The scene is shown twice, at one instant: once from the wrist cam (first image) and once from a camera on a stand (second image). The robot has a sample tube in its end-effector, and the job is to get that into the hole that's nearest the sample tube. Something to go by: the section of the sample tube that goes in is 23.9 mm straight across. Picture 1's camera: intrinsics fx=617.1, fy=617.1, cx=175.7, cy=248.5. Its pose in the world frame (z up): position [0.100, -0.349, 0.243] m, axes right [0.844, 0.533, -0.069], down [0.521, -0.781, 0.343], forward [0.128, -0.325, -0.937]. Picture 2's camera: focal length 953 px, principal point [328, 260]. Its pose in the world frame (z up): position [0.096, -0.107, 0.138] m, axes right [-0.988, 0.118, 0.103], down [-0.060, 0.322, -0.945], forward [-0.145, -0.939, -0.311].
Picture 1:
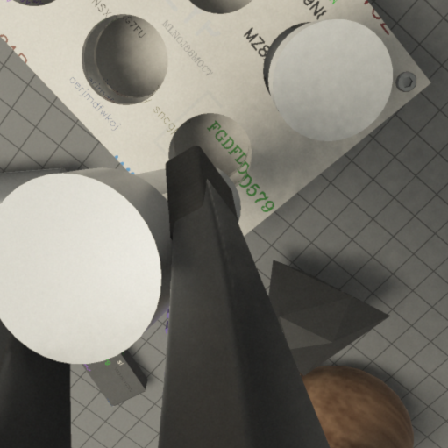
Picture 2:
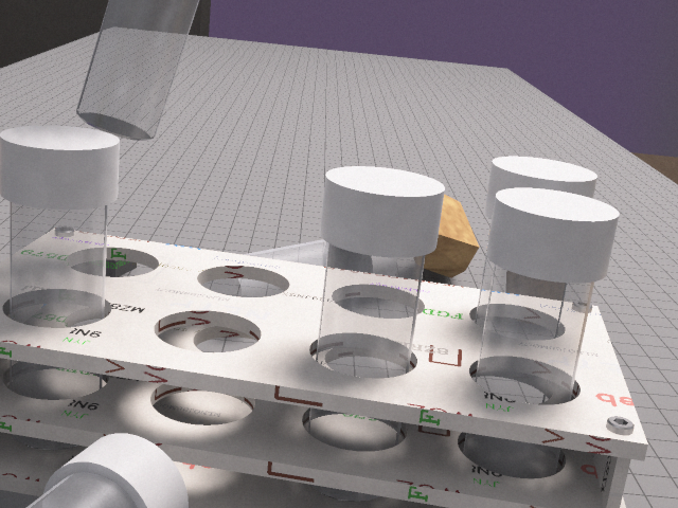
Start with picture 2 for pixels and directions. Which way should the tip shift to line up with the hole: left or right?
right

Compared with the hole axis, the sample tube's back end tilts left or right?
right

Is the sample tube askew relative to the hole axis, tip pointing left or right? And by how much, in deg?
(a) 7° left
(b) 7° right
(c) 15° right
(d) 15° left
d

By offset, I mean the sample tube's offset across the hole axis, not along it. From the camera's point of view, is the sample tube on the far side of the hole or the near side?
The far side
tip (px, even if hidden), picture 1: [198, 206]
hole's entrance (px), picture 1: [210, 155]
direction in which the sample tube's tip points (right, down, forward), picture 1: [0.27, -0.18, 0.95]
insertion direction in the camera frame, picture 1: [0.07, -0.34, 0.94]
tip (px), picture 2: [115, 126]
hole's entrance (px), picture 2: [112, 261]
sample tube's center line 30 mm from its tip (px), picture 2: [145, 29]
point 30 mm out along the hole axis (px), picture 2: [116, 165]
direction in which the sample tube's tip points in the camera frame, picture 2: [-0.35, 0.89, 0.29]
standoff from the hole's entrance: 40.1 mm
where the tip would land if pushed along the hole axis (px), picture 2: [110, 254]
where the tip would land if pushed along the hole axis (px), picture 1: [202, 173]

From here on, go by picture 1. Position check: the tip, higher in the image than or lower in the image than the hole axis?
lower

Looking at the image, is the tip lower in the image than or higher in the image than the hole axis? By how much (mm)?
lower, 6.0 mm
